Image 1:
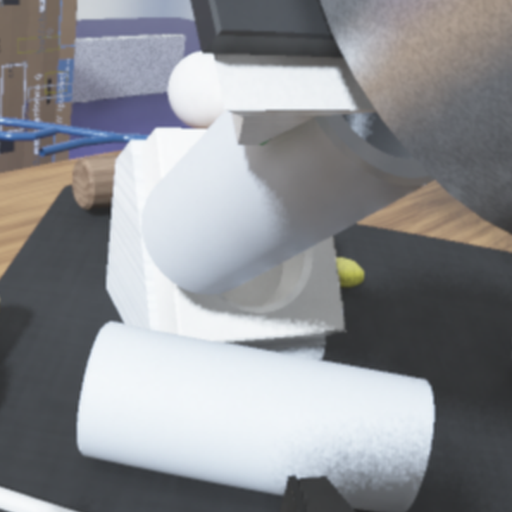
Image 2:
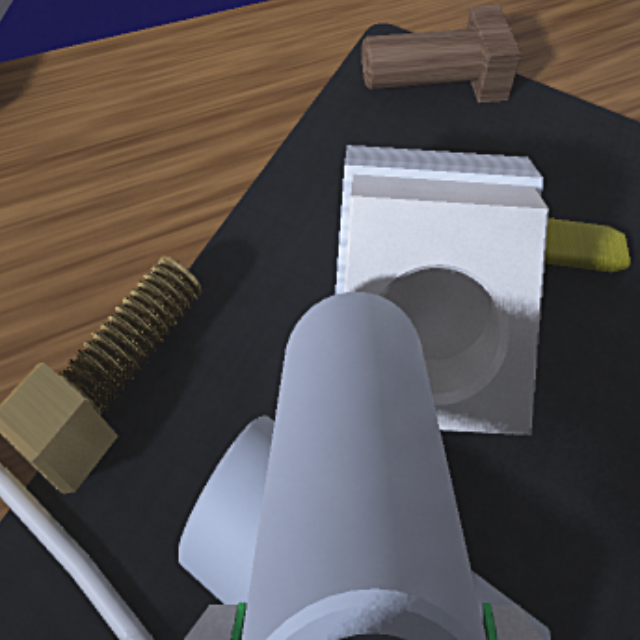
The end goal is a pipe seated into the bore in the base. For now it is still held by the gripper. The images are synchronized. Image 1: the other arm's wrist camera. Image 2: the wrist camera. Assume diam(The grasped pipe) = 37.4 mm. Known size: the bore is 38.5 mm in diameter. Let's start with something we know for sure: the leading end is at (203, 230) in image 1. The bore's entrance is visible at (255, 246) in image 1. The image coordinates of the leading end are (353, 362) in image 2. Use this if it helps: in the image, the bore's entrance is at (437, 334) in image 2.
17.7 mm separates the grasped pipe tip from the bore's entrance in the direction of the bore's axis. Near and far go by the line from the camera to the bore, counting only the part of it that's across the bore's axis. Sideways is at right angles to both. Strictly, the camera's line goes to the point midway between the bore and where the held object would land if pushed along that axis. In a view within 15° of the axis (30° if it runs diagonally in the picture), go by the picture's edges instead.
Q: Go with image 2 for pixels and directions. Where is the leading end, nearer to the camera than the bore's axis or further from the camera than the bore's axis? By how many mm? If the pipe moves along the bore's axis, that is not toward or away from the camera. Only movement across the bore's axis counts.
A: Nearer, 4.9 mm
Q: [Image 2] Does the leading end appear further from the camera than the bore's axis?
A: No
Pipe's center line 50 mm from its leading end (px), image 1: (288, 164)
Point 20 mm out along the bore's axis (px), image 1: (283, 232)
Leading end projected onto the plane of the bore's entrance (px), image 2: (355, 324)
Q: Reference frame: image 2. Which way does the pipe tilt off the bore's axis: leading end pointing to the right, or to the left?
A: Left
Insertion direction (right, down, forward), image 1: [-0.24, 0.12, 0.96]
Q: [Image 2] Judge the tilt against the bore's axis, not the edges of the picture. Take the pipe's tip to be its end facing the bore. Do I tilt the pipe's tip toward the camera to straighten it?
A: Yes.
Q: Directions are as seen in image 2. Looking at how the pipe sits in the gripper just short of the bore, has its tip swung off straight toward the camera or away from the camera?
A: Its tip has swung 3.5° away from the camera.
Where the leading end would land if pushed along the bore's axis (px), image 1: (182, 243)
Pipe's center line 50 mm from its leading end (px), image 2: (358, 511)
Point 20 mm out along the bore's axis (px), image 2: (445, 379)
